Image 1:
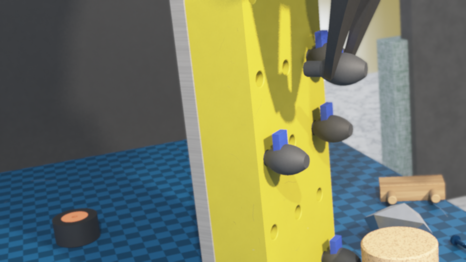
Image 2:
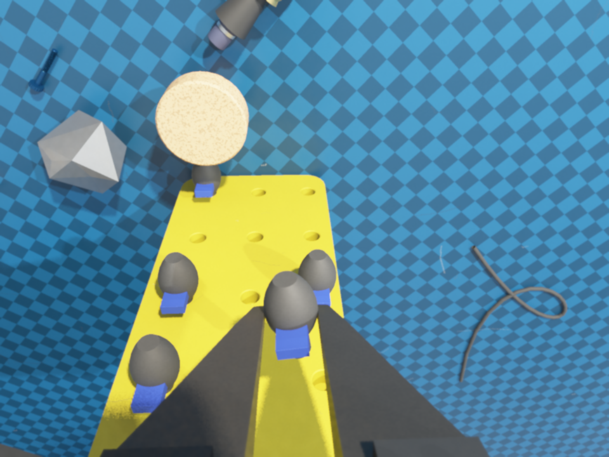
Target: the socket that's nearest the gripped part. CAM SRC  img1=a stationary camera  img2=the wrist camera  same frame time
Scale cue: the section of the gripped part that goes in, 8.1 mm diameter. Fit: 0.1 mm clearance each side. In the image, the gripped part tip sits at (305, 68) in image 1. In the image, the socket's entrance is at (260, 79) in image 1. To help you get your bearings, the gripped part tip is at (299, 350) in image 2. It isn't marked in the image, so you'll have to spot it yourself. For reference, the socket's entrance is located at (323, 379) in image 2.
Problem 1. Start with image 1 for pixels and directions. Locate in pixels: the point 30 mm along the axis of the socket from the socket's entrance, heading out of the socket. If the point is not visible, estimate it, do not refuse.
(313, 80)
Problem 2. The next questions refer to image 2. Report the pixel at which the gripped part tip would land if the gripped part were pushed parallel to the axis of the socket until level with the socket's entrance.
(299, 389)
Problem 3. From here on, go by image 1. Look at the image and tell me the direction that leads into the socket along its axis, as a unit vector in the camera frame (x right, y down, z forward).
[-0.85, -0.06, 0.53]
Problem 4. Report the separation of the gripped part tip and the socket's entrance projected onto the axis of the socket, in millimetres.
21.7 mm
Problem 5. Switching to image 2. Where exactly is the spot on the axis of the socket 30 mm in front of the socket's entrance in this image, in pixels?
(326, 323)
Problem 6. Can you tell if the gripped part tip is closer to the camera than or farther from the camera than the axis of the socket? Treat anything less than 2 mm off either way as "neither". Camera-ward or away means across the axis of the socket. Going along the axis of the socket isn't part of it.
closer
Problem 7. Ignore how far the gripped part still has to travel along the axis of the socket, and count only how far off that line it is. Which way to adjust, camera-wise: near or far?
Far.
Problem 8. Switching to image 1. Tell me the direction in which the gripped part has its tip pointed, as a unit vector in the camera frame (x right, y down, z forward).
[-0.91, -0.05, 0.41]
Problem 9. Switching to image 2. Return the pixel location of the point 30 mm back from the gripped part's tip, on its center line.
(285, 281)
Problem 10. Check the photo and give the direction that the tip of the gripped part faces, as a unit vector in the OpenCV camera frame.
[0.13, 0.81, 0.57]
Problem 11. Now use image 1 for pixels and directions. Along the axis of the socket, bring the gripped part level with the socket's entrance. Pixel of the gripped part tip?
(267, 68)
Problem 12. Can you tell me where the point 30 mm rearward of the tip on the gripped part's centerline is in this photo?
(364, 69)
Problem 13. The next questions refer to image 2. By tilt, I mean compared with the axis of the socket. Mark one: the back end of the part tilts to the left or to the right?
left
